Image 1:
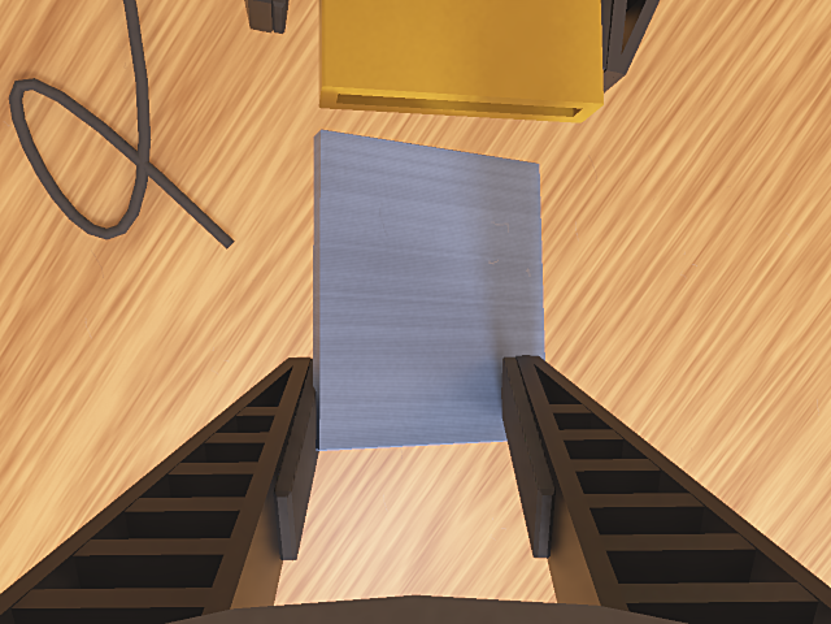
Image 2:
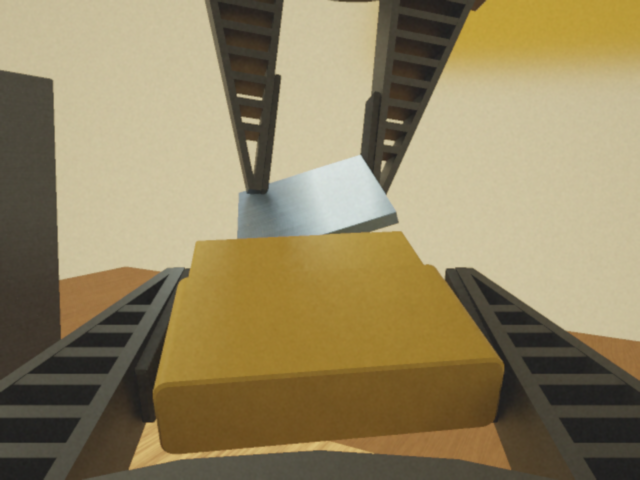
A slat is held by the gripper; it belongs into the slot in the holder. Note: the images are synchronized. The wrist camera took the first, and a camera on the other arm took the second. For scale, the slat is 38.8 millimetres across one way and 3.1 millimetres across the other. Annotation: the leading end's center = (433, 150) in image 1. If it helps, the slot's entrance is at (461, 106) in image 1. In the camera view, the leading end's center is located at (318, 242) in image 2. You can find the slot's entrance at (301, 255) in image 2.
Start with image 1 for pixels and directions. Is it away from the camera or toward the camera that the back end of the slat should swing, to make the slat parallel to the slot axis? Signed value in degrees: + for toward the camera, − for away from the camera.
-2
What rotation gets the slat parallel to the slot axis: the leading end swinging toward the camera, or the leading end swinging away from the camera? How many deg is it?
2° toward
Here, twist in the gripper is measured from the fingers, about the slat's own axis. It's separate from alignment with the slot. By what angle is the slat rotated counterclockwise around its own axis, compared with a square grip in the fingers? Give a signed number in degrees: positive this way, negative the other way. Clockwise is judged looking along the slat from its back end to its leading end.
-26
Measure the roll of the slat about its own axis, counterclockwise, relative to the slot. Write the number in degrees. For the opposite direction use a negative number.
-16
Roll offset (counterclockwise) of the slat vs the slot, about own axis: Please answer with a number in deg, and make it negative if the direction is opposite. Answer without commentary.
-16
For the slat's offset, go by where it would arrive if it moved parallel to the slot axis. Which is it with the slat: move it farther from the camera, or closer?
Move it farther from the camera, 0.7 mm.
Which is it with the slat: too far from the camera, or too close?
Too close to the camera, 0.7 mm.
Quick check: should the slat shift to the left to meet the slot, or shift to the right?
It should shift to the right.
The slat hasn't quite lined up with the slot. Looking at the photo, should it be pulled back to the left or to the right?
It should be pulled back to the right.
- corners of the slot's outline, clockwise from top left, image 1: (338, 93), (583, 108), (573, 117), (336, 103)
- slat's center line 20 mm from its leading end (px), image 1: (435, 274)
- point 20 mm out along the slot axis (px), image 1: (463, 229)
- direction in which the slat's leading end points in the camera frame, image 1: [-0.01, -0.99, 0.10]
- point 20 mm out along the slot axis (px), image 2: (294, 221)
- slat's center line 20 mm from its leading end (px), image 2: (309, 210)
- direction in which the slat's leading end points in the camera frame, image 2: [0.12, 0.42, -0.90]
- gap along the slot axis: 7.3 mm
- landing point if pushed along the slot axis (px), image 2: (322, 255)
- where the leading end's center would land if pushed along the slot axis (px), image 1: (433, 105)
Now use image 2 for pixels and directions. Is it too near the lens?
No
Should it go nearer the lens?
Yes
